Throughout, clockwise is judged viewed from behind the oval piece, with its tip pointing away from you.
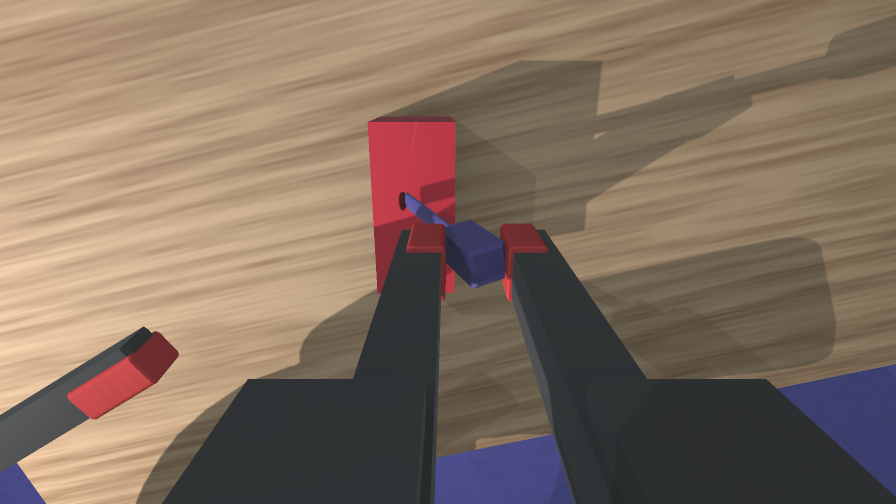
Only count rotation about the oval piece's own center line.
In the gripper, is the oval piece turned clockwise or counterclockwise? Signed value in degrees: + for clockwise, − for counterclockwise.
-11

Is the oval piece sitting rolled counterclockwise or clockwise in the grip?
Counterclockwise
